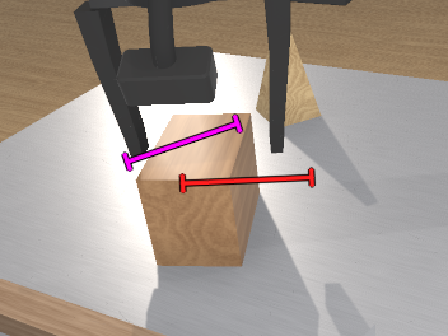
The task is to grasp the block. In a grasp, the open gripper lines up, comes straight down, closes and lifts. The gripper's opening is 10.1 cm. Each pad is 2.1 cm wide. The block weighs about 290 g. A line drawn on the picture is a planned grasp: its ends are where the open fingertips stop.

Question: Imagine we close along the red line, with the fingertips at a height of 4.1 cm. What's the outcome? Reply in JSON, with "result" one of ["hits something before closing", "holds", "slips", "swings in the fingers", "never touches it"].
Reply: {"result": "hits something before closing"}
